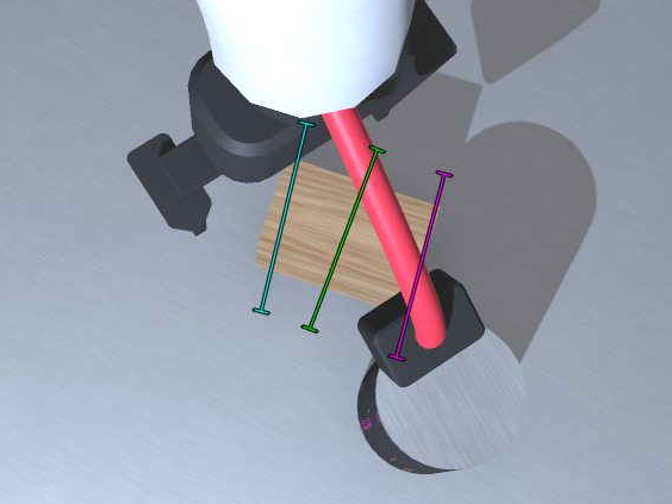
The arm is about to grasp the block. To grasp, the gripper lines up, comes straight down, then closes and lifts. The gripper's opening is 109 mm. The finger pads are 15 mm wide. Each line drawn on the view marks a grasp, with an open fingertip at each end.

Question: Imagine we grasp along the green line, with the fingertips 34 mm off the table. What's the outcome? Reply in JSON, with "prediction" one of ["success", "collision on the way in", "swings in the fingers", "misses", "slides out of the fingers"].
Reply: {"prediction": "success"}
